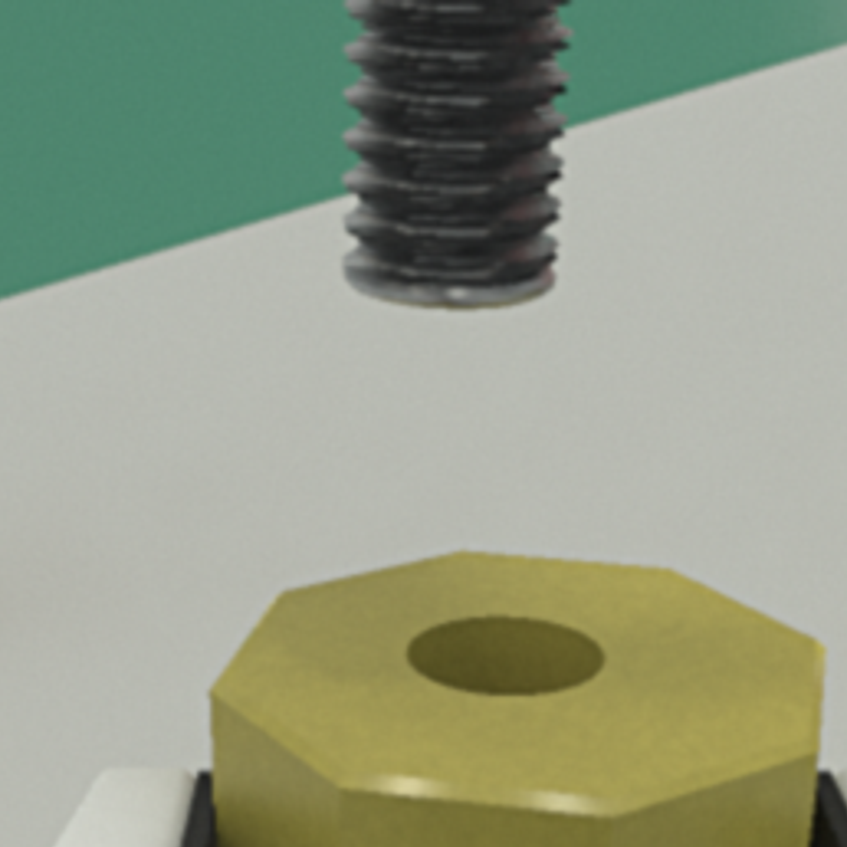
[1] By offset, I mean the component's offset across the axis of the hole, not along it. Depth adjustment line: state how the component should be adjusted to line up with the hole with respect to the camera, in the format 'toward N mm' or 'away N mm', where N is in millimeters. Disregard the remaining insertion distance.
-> away 6.9 mm
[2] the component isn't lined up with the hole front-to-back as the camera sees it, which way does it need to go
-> back, away from the camera
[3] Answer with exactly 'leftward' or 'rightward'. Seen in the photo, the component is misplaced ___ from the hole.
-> leftward
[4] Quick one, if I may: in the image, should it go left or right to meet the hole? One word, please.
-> right
